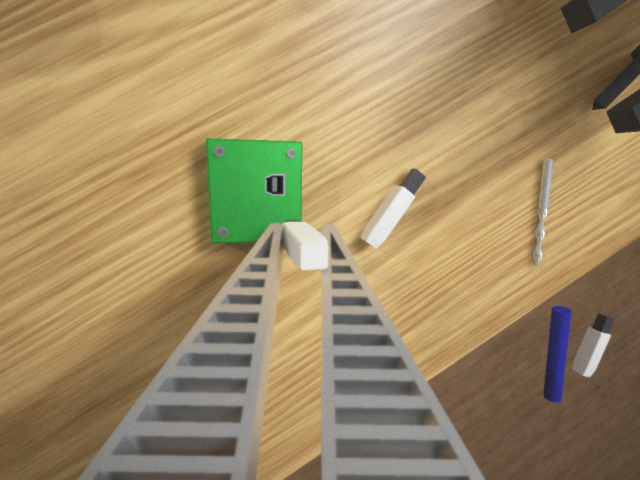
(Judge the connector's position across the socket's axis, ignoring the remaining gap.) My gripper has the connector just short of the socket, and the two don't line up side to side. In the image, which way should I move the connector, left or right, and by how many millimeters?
Left, 4.2 mm
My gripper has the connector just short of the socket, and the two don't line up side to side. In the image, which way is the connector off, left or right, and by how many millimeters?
Right, 4.2 mm
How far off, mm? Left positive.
-4.2 mm
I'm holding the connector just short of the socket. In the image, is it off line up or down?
down
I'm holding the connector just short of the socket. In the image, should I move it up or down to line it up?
up
